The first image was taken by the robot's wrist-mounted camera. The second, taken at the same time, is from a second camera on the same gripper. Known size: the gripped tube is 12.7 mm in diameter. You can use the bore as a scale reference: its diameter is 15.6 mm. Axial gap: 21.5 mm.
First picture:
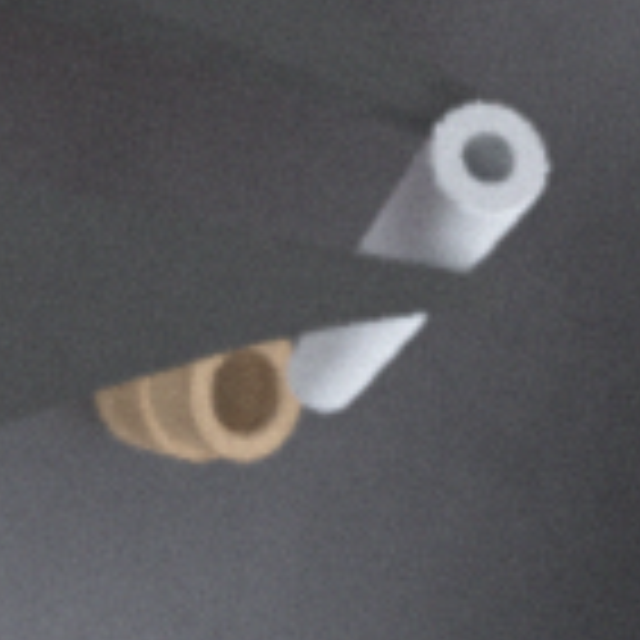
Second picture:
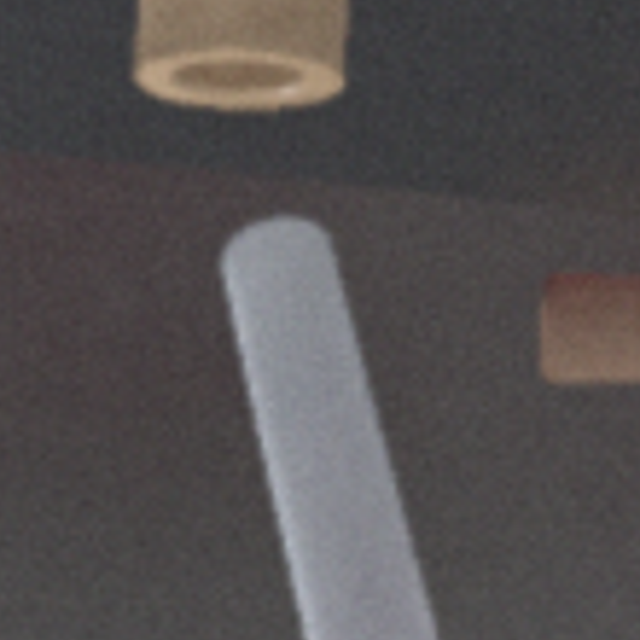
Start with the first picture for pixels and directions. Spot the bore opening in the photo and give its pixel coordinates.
(248, 392)
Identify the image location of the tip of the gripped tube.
(324, 373)
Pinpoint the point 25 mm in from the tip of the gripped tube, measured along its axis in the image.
(351, 337)
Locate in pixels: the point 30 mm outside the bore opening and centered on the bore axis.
(353, 410)
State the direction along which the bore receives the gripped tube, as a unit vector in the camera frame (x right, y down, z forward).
[-0.72, -0.06, 0.69]
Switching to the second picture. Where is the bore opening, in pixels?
(239, 80)
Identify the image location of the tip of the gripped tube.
(276, 255)
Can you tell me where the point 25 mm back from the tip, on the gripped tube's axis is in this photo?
(317, 423)
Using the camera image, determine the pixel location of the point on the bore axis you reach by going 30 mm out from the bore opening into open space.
(229, 327)
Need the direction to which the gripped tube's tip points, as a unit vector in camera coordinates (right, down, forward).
[-0.26, -0.83, 0.49]
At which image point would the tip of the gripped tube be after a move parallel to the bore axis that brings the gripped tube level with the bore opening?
(283, 79)
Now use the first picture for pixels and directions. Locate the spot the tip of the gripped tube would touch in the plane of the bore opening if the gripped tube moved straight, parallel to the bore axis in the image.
(250, 362)
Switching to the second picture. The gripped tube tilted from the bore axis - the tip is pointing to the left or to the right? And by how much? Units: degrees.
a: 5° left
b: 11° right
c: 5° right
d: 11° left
d
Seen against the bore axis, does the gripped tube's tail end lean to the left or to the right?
right
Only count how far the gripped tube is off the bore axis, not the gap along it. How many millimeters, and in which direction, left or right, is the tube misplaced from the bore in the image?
5.2 mm, right
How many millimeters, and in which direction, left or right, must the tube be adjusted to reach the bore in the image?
5.2 mm, left
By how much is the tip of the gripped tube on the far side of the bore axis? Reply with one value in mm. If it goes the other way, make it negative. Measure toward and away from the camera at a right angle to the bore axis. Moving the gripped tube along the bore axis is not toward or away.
-0.9
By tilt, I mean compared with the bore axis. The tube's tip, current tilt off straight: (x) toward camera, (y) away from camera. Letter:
y
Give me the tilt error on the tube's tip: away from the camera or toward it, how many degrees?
Away from the camera, 32°
